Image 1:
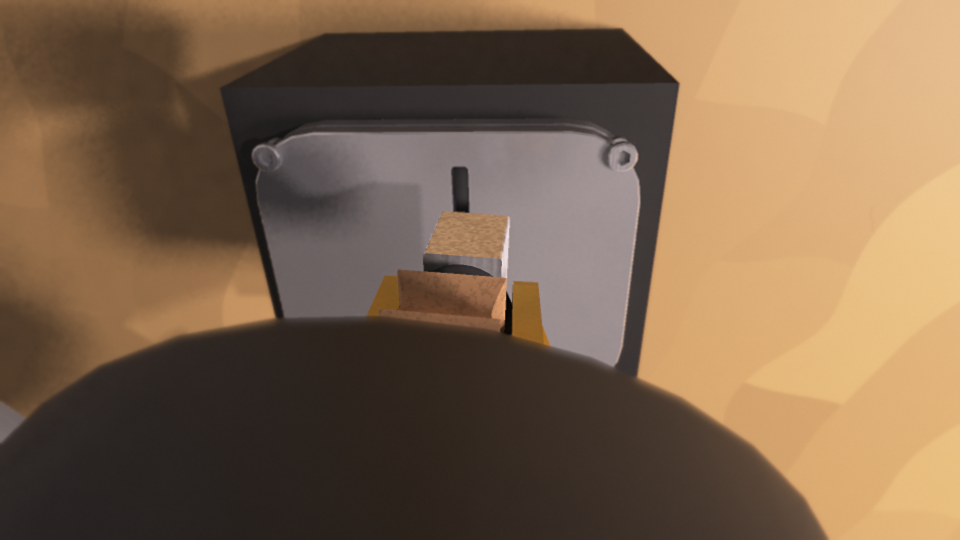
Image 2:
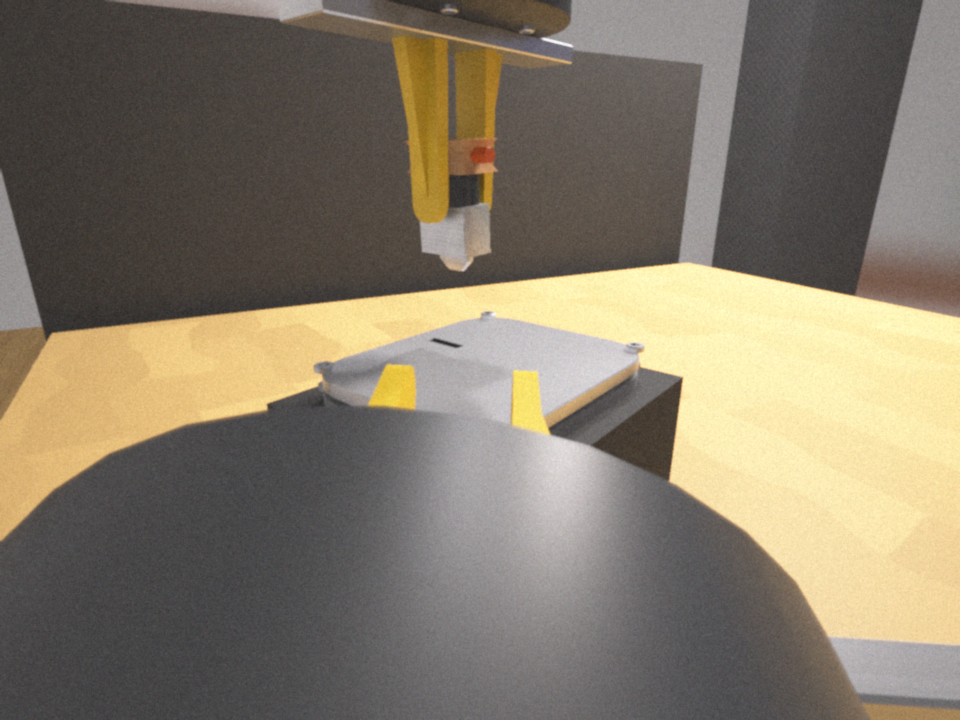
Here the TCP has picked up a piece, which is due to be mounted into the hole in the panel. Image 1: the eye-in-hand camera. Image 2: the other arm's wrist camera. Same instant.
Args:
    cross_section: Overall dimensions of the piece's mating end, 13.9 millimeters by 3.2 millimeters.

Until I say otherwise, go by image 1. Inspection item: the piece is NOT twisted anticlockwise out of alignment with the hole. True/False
True
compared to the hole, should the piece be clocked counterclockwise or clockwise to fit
counterclockwise
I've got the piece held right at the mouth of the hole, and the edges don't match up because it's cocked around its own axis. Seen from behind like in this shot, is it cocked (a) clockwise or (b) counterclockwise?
a
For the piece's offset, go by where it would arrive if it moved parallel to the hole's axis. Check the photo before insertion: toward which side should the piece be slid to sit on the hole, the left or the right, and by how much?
The left, 5.9 mm
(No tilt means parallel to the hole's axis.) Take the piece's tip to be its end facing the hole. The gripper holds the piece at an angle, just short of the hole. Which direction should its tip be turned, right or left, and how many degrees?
Left, 3 degrees
